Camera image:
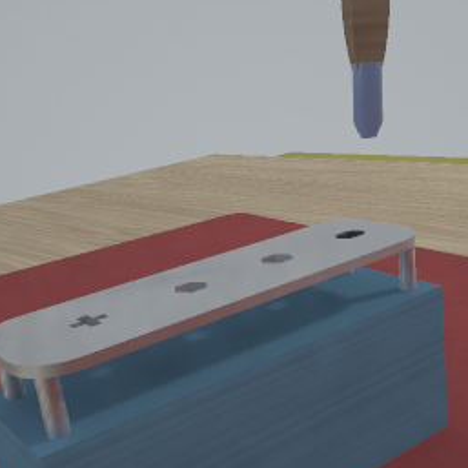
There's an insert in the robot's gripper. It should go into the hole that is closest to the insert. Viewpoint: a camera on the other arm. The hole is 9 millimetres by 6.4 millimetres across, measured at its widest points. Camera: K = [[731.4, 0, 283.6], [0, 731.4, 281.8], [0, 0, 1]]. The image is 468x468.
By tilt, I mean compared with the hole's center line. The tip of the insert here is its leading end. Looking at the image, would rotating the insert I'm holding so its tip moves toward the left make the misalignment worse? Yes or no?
Yes
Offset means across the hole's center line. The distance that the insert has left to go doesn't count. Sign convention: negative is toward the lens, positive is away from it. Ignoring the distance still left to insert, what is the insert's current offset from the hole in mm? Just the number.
-5
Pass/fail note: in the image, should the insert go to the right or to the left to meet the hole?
To the left
